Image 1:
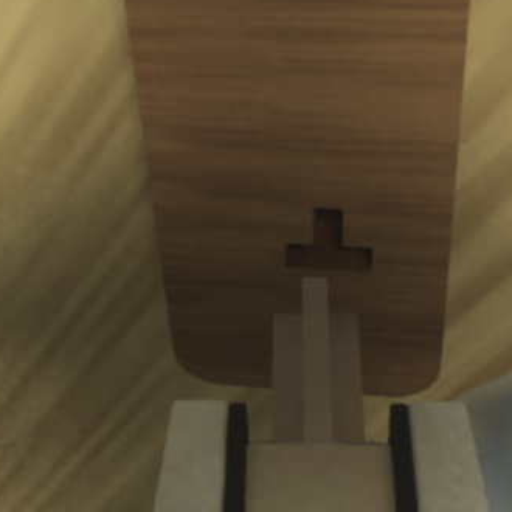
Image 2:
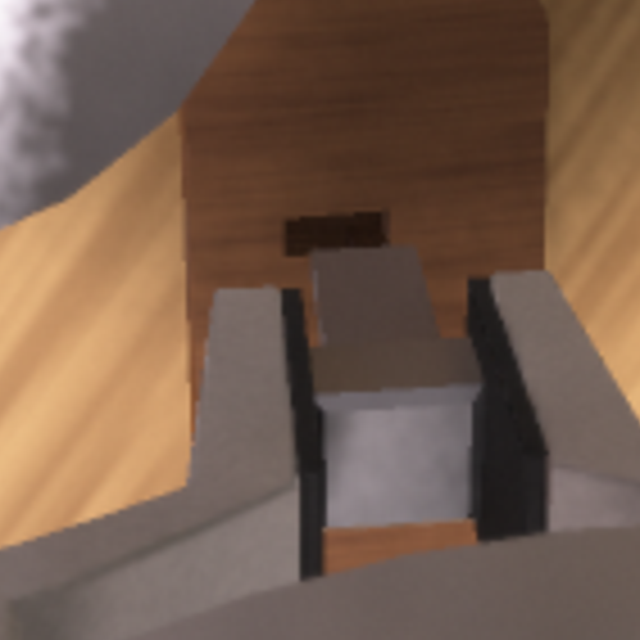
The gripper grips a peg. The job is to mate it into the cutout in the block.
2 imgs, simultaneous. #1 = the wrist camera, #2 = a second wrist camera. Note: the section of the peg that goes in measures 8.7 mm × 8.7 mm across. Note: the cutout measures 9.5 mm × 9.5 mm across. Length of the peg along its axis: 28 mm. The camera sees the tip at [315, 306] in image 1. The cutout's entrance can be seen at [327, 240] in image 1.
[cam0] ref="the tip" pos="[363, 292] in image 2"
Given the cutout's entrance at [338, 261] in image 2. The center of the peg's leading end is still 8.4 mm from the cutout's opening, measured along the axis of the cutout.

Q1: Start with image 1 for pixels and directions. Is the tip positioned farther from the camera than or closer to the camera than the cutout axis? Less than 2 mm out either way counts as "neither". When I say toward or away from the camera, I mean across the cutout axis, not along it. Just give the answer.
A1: neither
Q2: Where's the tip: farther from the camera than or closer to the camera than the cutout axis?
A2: Farther
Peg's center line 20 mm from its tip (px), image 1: [319, 483]
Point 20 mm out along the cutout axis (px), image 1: [316, 396]
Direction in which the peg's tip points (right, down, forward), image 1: [0.06, -0.60, 0.80]
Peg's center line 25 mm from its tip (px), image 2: [393, 443]
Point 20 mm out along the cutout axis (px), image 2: [377, 367]
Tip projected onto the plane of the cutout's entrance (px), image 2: [347, 250]
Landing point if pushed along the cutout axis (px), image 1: [319, 246]
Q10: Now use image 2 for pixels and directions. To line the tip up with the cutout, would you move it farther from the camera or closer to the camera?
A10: Farther
